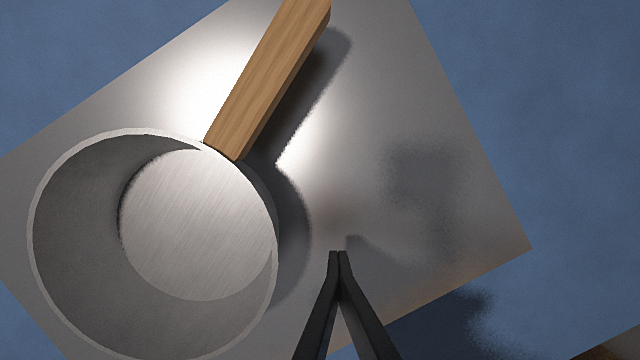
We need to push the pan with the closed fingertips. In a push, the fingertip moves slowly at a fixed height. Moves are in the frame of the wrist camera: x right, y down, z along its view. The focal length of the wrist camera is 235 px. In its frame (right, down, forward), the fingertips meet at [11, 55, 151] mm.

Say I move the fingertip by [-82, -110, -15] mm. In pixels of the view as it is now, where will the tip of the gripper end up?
[197, 84]

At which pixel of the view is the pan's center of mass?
[189, 228]

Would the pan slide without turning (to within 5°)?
No.
